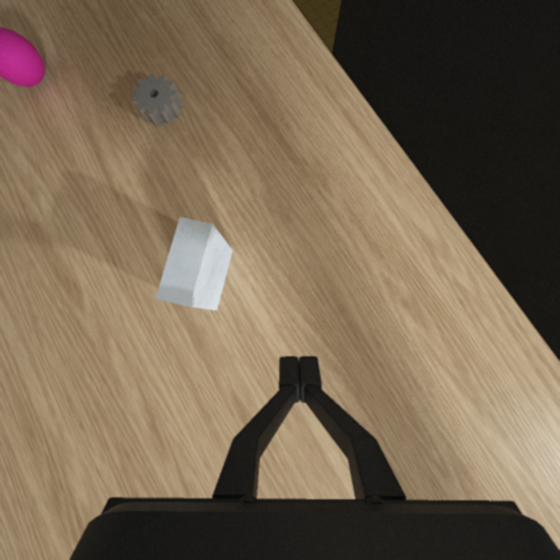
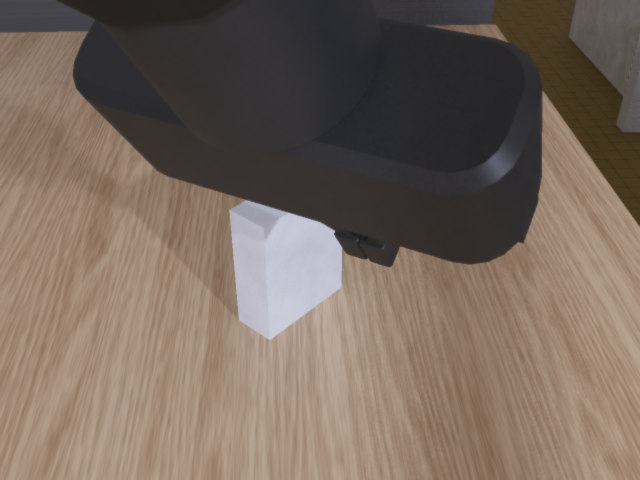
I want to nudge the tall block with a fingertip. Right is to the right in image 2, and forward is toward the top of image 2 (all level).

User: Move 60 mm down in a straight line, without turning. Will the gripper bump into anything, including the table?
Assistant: No.
